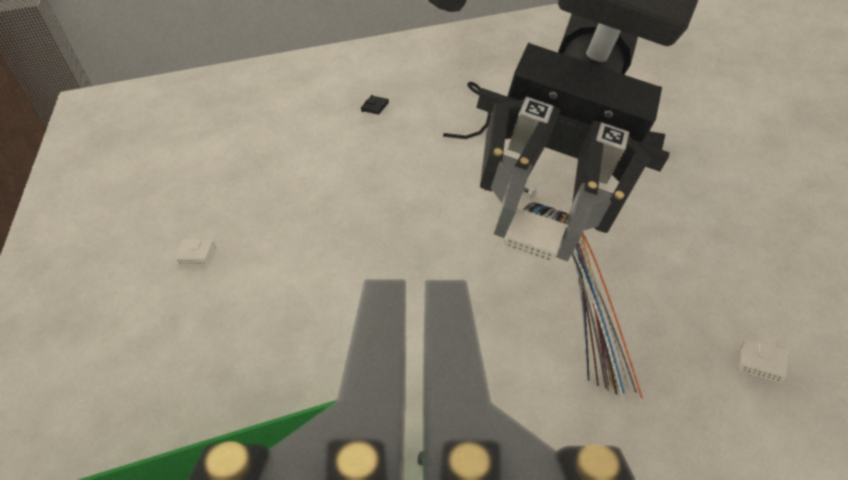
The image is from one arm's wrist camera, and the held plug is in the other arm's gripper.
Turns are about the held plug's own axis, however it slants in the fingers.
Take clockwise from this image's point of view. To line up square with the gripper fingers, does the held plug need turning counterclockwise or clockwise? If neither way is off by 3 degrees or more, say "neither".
Clockwise
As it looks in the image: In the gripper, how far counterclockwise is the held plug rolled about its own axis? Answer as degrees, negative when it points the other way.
5
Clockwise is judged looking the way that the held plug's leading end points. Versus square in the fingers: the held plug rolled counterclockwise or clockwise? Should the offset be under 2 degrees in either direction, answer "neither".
Clockwise
